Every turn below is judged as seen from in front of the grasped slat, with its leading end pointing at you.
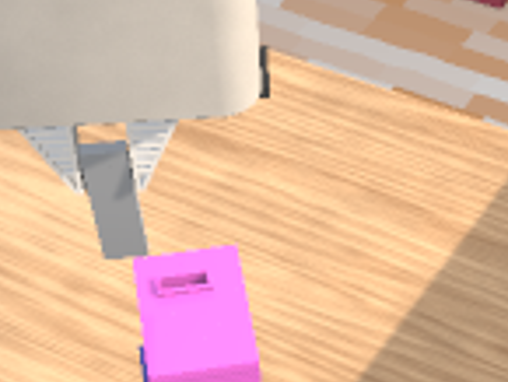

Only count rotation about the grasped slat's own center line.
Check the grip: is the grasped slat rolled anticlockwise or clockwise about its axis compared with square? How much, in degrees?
2° clockwise

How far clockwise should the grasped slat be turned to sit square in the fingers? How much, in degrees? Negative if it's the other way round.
-2
